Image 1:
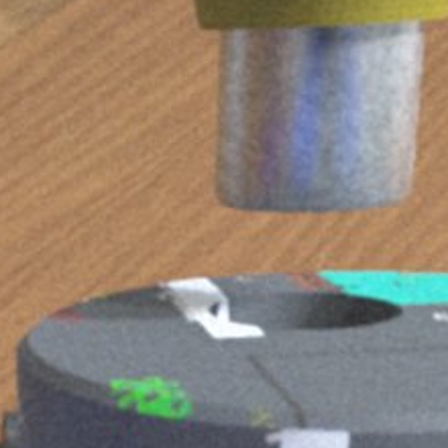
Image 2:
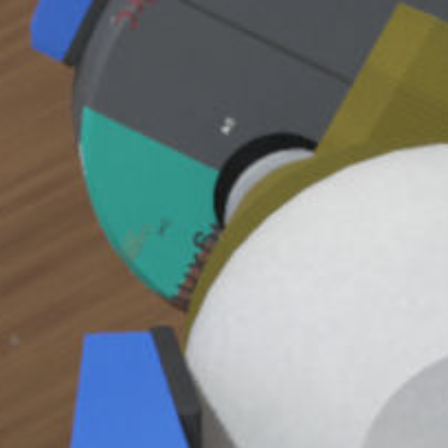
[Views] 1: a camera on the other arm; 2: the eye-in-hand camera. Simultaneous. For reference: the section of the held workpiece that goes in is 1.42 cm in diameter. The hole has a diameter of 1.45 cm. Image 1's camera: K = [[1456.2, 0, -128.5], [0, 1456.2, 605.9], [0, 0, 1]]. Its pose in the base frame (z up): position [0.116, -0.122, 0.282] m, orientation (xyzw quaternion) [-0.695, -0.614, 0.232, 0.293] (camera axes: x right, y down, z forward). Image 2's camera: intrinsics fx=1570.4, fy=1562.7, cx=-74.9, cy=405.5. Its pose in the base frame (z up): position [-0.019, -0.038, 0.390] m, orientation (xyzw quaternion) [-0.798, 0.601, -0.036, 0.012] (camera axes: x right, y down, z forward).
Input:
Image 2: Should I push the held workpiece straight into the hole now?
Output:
Yes. It's lined up and straight, so push it straight in.

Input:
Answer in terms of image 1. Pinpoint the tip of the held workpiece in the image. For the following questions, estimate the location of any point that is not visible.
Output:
(310, 199)

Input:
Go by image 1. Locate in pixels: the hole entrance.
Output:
(304, 309)

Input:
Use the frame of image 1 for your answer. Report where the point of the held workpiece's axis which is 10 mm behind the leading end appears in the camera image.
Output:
(318, 57)

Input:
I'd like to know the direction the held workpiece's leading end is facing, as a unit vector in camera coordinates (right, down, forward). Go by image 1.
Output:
[0.05, 0.92, 0.38]

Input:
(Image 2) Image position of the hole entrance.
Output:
(277, 196)

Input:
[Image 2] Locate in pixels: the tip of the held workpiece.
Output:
(290, 213)

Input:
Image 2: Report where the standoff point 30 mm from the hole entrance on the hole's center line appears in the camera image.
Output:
(332, 265)

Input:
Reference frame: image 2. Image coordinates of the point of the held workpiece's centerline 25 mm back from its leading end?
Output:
(339, 275)

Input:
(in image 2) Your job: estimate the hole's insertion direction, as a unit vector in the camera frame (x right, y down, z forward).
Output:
[0.04, -0.34, 0.94]

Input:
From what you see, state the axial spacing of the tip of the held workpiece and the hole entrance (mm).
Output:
8.3

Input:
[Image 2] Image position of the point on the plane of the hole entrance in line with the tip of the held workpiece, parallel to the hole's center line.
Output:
(277, 197)

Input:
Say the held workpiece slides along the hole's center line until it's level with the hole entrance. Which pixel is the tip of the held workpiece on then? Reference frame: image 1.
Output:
(303, 309)
